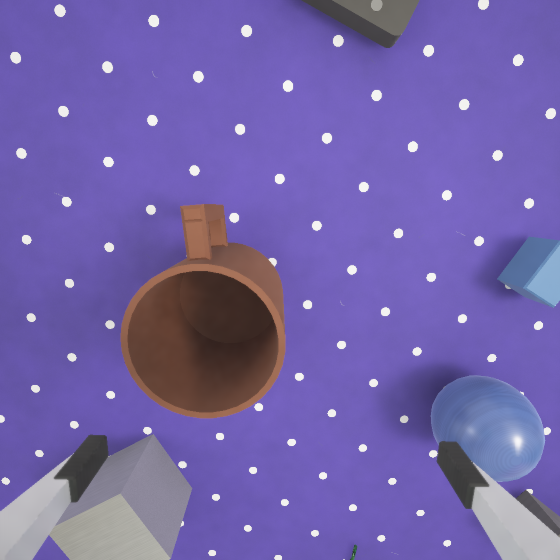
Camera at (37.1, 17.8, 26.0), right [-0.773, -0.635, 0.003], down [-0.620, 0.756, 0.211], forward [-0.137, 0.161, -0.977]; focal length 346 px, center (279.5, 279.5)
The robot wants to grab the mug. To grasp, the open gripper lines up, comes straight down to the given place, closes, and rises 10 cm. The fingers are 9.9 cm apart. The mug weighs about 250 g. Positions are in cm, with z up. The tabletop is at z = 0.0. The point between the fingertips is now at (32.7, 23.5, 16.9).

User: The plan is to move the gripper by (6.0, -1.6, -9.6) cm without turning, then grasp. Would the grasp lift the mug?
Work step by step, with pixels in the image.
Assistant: Open fingertips: (117, 242) and (300, 246)
Their height above the table: 7.3 cm
Way in: clear.
The fingers overlap it by 1.2 cm from their tips.
Width at the pads: 1.1 cm
Once gripped, the pads press on it head-on.
Weight: about 250 g
Center of mass: (220, 302), 4.2 cm horizontally from the middle of where it's gripped
The pads can hold that.
Answer: Yes

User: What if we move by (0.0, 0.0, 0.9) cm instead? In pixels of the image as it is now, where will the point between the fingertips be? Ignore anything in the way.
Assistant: (272, 470)

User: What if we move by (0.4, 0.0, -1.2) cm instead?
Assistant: (264, 415)
